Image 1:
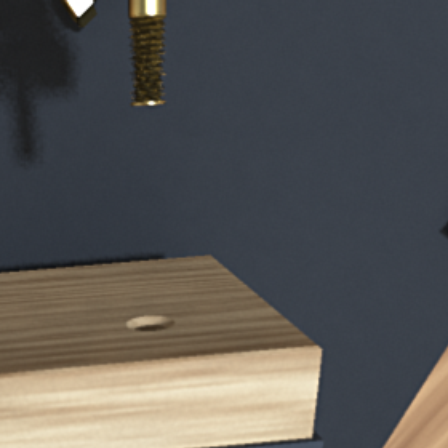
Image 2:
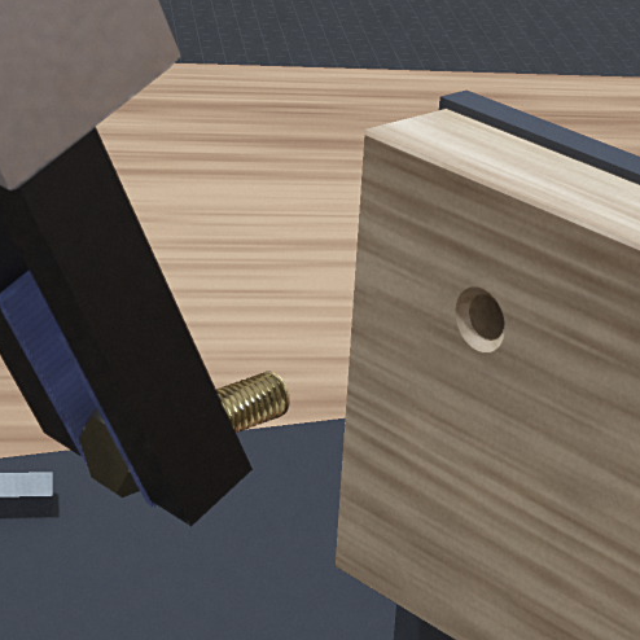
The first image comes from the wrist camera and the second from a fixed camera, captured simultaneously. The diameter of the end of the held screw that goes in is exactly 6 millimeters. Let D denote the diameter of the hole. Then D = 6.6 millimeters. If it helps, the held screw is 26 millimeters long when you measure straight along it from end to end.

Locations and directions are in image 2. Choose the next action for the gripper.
It's lined up and straight, so push it straight in.
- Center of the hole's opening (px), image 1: x=150, y=323
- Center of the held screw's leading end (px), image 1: x=147, y=104
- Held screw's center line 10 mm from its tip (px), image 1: x=147, y=33
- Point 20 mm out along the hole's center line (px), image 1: x=148, y=213
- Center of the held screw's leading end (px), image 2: x=275, y=393
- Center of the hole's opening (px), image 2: x=479, y=319
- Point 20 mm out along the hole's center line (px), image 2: x=375, y=357
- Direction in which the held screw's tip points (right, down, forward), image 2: [0.68, -0.27, 0.68]
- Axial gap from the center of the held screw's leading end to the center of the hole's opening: 37.1 mm
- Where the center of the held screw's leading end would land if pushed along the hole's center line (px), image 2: x=479, y=319
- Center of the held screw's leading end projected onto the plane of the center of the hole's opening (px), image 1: x=151, y=323
